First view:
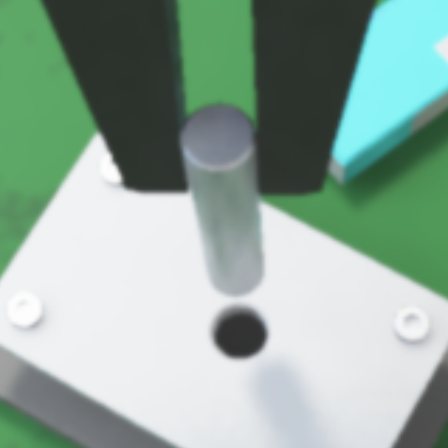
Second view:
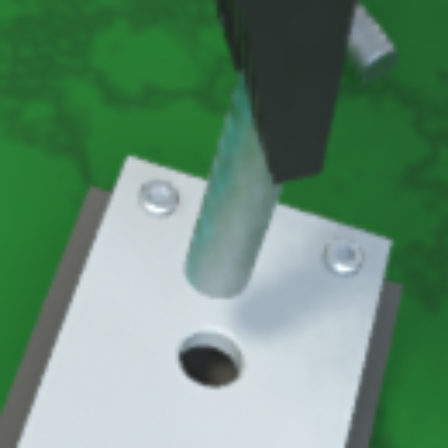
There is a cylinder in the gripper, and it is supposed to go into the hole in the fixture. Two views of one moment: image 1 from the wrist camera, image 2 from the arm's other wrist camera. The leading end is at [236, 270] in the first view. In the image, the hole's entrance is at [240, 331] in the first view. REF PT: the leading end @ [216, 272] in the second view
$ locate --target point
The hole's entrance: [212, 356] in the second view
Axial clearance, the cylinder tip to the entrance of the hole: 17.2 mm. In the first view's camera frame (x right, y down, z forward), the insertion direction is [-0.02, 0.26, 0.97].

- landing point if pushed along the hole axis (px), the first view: [240, 312]
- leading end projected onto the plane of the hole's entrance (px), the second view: [189, 360]
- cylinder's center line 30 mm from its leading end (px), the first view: [223, 174]
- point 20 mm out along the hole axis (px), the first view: [235, 284]
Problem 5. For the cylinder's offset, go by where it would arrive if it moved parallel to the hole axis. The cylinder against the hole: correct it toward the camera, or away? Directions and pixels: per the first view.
toward the camera
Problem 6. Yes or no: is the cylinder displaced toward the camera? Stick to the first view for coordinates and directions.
No
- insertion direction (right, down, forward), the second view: [-0.26, 0.56, 0.79]
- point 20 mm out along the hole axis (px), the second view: [245, 253]
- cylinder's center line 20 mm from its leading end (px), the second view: [255, 152]
